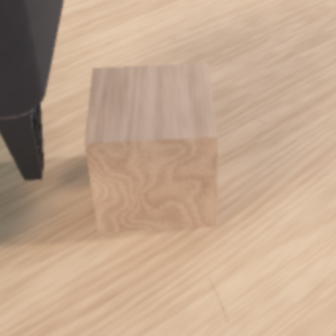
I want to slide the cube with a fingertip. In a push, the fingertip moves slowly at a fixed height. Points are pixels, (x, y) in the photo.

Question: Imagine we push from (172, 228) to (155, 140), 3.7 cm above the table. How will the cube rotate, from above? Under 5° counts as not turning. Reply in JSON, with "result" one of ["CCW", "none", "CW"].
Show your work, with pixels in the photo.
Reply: In the photo, it goes mostly up.
The center of mass is at (154, 146). Projected to the push's height, it's at (152, 128).
The push's line passes through the center of mass.
Pushing up, through the center of mass, slides it with almost no turn.
Answer: {"result": "none"}
